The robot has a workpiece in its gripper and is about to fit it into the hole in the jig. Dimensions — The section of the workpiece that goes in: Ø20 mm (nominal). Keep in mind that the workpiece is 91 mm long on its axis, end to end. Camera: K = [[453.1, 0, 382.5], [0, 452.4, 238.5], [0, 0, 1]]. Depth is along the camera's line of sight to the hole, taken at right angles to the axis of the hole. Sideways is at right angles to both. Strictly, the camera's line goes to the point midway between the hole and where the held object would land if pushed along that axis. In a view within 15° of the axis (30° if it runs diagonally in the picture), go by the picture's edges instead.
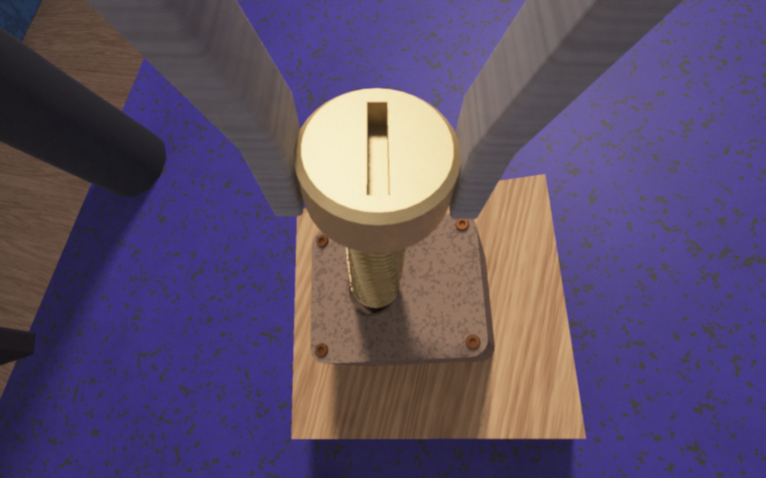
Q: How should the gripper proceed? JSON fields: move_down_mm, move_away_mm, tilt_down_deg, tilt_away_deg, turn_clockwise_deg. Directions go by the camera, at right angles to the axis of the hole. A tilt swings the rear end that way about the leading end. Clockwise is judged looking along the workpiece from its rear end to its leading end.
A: {"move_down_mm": 2.2, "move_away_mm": 3.1, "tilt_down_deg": 17, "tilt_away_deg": 10, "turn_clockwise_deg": 0}
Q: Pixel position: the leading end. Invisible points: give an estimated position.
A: (375, 285)
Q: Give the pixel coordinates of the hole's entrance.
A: (370, 288)
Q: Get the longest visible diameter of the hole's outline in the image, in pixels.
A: 49
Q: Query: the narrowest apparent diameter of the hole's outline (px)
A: 45
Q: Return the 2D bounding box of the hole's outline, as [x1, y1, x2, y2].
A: [348, 265, 394, 313]
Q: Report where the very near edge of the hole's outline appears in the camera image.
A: (390, 300)
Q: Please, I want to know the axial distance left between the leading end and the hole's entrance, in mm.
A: 5.8
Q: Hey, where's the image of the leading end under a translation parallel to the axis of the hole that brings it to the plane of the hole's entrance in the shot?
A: (379, 287)
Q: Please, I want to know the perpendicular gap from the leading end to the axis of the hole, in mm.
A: 3.8
